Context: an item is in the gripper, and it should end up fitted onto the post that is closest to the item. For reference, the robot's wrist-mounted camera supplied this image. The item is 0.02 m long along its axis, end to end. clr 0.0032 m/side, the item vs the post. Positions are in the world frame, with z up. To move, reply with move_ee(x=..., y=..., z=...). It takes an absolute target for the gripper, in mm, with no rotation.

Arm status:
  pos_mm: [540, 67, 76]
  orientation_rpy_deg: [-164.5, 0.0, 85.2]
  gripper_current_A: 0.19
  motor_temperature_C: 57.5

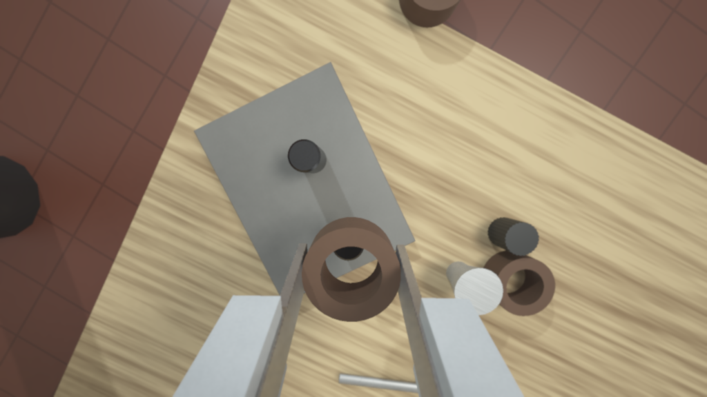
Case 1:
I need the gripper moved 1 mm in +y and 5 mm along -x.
move_ee(x=535, y=68, z=76)
